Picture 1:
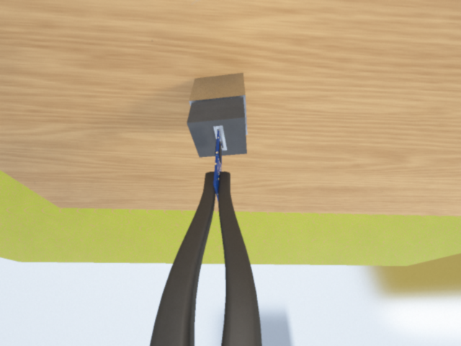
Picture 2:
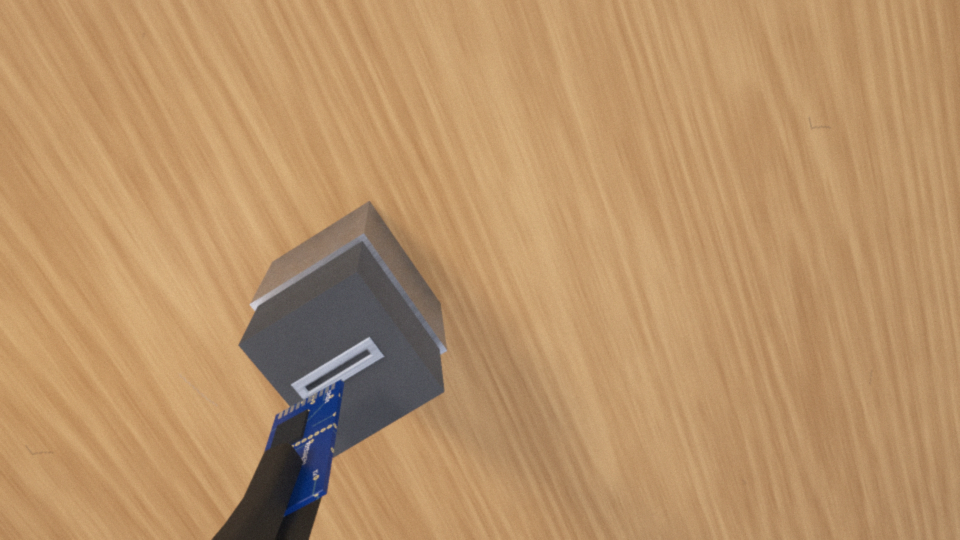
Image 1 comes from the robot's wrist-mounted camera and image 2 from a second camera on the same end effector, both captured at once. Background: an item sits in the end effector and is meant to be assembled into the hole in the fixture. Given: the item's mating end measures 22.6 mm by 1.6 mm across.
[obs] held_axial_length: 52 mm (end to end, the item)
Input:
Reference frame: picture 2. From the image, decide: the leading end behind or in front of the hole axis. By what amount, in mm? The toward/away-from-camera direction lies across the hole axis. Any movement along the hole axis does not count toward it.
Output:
Behind, 4.8 mm

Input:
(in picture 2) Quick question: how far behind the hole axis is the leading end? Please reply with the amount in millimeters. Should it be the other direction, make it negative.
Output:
4.8
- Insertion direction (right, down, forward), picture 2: [-0.11, -0.33, 0.94]
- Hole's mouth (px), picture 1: (220, 139)
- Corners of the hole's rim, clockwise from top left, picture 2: (304, 387), (366, 350), (370, 355), (308, 392)

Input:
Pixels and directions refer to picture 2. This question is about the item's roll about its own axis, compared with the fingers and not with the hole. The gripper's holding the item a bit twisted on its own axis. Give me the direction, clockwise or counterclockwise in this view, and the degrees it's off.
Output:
Counterclockwise, 3°

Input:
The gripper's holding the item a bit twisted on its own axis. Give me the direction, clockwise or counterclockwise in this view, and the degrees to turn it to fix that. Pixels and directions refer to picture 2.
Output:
Clockwise, 3°

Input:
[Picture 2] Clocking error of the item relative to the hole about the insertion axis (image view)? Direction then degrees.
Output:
CW 3 deg
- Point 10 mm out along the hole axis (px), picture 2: (334, 387)
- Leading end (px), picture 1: (219, 140)
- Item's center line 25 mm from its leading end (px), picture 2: (298, 446)
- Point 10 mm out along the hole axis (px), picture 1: (220, 147)

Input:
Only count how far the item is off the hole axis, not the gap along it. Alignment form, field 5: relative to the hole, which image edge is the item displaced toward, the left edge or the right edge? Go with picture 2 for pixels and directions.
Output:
Left edge

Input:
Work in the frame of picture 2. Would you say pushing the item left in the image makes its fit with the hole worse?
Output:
Yes
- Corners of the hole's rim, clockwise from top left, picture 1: (217, 129), (219, 129), (223, 148), (221, 148)

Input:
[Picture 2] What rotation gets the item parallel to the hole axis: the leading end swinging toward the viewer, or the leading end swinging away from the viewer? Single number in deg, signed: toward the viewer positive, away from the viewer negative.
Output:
0
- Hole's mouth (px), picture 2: (337, 371)
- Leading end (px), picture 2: (310, 398)
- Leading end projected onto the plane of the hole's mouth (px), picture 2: (314, 381)
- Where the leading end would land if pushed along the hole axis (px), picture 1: (220, 132)
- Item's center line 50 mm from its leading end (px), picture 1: (217, 191)
